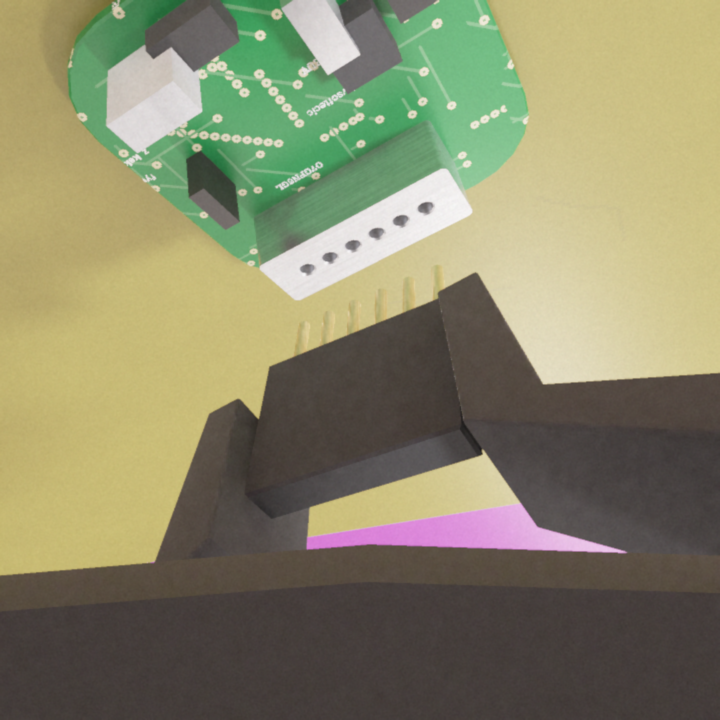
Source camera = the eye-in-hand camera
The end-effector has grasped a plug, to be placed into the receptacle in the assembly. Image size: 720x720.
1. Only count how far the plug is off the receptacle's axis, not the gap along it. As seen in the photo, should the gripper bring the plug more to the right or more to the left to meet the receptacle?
It should bring it more to the right.

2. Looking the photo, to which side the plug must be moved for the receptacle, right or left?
Right

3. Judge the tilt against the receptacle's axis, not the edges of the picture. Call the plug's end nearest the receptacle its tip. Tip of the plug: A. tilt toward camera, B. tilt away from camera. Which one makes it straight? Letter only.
A

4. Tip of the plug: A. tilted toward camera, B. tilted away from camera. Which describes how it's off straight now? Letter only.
B

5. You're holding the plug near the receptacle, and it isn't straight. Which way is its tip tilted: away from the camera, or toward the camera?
away

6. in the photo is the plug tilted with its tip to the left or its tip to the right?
right

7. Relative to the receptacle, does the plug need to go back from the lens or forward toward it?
Back from the lens, 3 mm.
